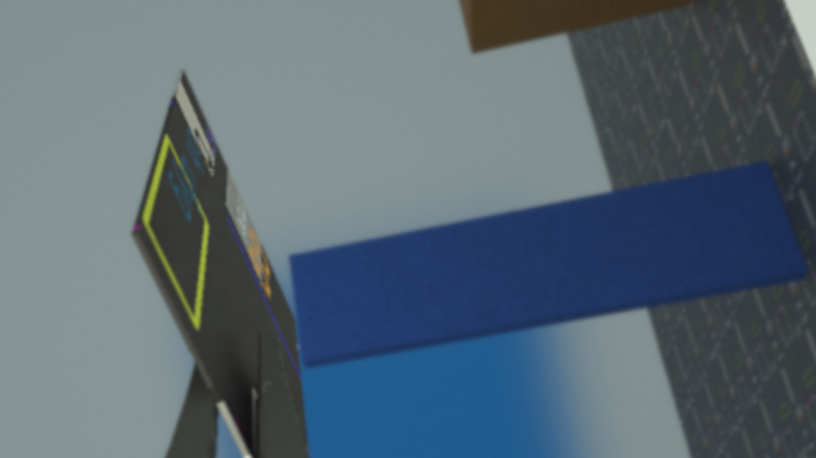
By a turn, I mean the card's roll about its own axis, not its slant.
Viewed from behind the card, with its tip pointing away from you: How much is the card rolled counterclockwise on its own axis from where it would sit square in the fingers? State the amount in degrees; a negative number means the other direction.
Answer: 24

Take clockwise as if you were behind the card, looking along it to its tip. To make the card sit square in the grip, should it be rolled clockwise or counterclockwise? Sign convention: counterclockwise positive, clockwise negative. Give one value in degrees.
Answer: -24
